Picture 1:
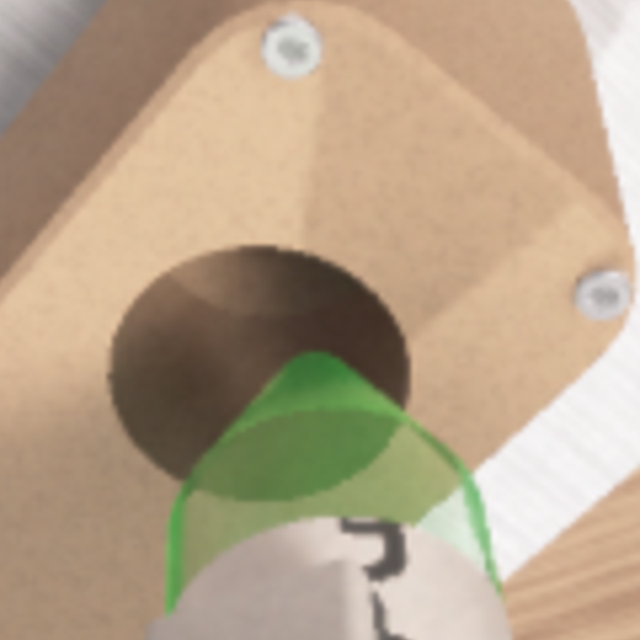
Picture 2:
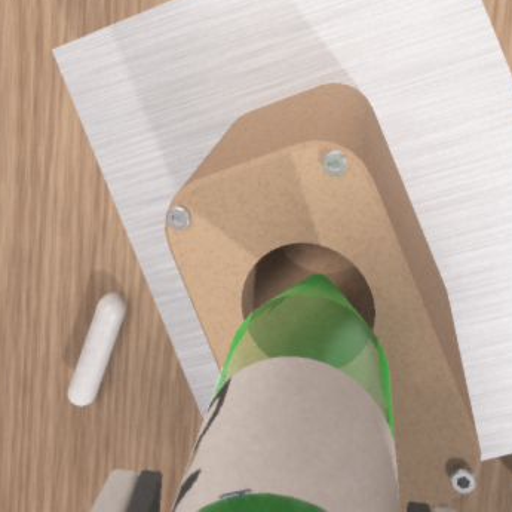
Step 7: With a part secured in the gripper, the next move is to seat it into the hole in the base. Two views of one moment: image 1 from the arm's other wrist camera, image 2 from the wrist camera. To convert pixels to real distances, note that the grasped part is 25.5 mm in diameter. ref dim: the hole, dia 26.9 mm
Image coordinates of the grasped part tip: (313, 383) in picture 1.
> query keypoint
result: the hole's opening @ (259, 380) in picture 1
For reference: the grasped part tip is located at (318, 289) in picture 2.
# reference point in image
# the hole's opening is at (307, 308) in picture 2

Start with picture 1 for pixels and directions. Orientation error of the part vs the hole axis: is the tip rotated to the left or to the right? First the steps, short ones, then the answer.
Tip at (313, 383)
20 mm back along its center line: (325, 520)
If it were straight, that would be at (310, 520)
The difference has a component of 14.8 px to the right
At about 12.46 px/mm, that's 14.8 / 12.46 = 1.2 mm
Its tail end leans asin(1.2 / 20) = 3° that way, so its tip points to the left
Answer: Left
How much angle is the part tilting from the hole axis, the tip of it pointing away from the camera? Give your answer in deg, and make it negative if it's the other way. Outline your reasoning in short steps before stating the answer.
Tip at (313, 383)
20 mm back along its center line: (325, 520)
If it were straight, that would be at (310, 520)
The difference has a component of 1.0 px nearer to the camera
At about 9.94 px/mm, that's 1.0 / 9.94 = 0.1 mm
Its tail end leans asin(0.1 / 20) = 0° that way
Answer: 0
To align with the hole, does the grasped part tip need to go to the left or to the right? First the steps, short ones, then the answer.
Tip at (313, 383), hole at (259, 380)
Gap along the axis ≈ 0.3 mm
Pushed straight in, it lands at (313, 381)
Its miss has a component of 54.8 px to the right
Scale that way ≈ 11.32 px/mm
Offset = 54.8 / 11.32 = 4.8 mm
Answer: Left
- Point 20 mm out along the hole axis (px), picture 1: (250, 517)
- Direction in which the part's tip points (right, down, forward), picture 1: [-0.01, -0.65, 0.76]
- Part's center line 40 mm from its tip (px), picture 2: (292, 481)
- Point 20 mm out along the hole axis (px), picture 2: (291, 391)
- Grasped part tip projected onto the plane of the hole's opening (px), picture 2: (318, 288)
